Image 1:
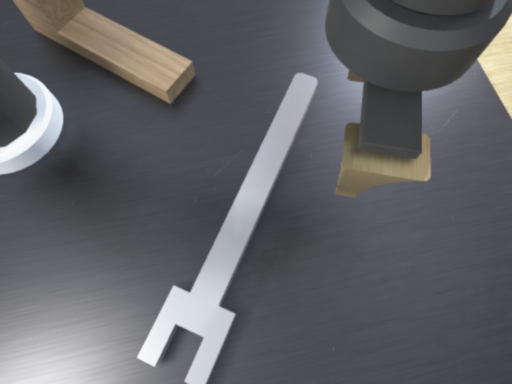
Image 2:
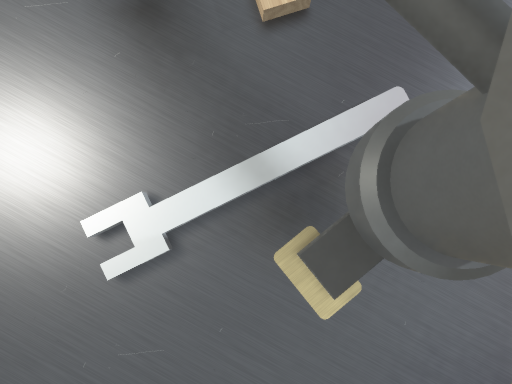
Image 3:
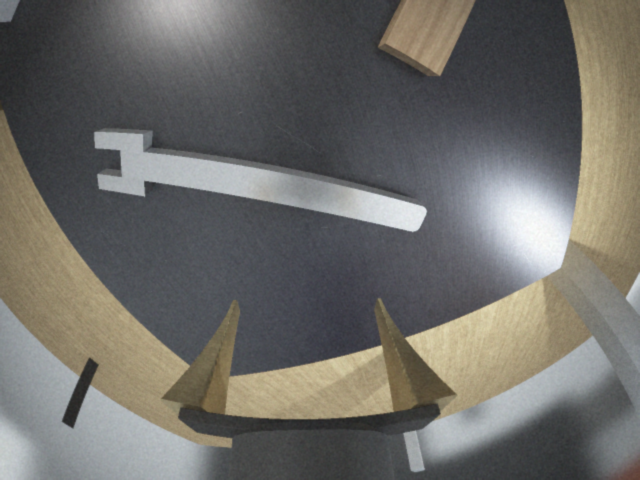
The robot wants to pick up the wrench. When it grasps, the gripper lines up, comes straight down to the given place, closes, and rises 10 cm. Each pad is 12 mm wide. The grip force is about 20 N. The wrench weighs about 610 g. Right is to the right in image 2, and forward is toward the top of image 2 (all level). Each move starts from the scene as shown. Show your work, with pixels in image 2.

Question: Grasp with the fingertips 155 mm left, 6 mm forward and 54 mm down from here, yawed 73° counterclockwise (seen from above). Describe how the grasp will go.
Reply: Open fingertips: (113, 141) and (155, 248)
Their height above the table: 9 mm
Way in: a finger hits the wrench at (149, 252).
Answer: A finger hits the wrench on the way in.

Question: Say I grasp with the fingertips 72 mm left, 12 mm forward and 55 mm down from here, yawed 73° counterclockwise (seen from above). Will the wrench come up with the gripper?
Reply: Open fingertips: (225, 134) and (268, 240)
Their height above the table: 8 mm
Way in: clear.
The fingers overlap it by 5 mm from their tips.
Width at the pads: 21 mm
Once gripped, the pads press on it head-on.
Weight: about 610 g
Center of mass: (238, 180), 4 mm horizontally from the middle of where it's gripped
The pads can hold that.
Answer: Yes.

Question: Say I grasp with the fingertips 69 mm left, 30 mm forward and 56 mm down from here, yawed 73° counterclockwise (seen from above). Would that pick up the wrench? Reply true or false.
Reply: Open fingertips: (230, 110) and (272, 215)
Their height above the table: 7 mm
Way in: clear.
The fingers overlap it by 6 mm from their tips.
Width at the pads: 22 mm
Once gripped, the pads press on it about 5° from head-on.
Weight: about 610 g
Center of mass: (238, 180), 14 mm horizontally from the middle of where it's gripped
The pads can hold that.
Answer: true
